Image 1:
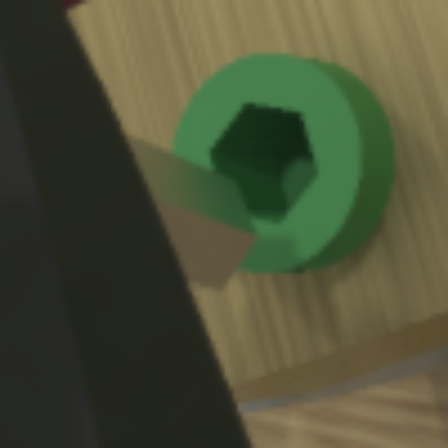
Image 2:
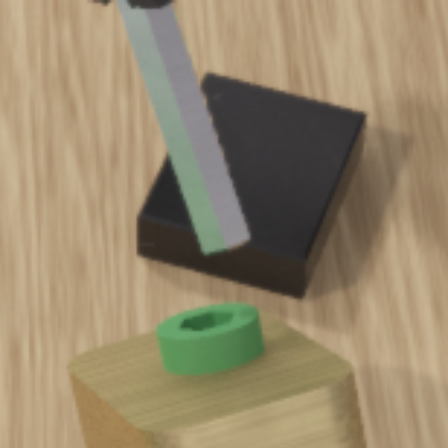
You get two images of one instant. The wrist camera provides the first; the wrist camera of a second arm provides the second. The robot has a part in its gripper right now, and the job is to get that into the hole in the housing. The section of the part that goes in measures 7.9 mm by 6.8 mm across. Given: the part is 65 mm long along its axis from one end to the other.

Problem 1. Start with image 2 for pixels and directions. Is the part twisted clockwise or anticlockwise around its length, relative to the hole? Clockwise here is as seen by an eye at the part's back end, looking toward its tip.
anticlockwise
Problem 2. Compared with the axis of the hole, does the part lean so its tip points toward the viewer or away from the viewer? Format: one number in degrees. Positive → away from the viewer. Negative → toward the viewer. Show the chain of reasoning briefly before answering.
If it were straight, the part would be seen about 75° from end-on
It's seen about 81° from end-on
Its back end leans 81 - 75 = 6° away from the viewer, so its tip points toward the viewer
So: -6
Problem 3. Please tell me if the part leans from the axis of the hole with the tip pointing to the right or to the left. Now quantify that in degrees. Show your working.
Tip at (228, 246)
30 mm back along its center line: (155, 33)
If it were straight, that would be at (186, 27)
The difference has a component of 31.8 px to the left
At about 7.46 px/mm, that's 31.8 / 7.46 = 4.3 mm
Its back end leans asin(4.3 / 30) = 8° that way, so its tip points to the right
So: right, 8°
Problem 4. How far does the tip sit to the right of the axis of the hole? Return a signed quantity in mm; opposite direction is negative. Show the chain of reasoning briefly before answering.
Tip at (228, 246), hole at (206, 320)
Gap along the axis ≈ 9.4 mm
Pushed straight in, it lands at (240, 312)
Its miss has a component of 35.2 px to the right
Scale that way ≈ 7.1 px/mm
Offset = 35.2 / 7.1 = 5.0 mm
So: 5.0
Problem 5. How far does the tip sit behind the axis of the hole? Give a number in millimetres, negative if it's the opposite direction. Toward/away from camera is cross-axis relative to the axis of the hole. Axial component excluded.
1.0
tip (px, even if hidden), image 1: (203, 236)
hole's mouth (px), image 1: (262, 162)
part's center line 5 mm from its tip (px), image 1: (168, 223)
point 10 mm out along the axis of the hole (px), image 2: (193, 251)
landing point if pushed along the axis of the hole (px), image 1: (276, 236)
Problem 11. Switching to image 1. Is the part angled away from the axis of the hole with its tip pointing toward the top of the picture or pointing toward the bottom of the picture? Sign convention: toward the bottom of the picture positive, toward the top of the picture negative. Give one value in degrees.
9
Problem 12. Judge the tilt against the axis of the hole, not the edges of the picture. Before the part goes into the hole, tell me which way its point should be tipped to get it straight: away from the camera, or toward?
Toward
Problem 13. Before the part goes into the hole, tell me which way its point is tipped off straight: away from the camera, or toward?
Away
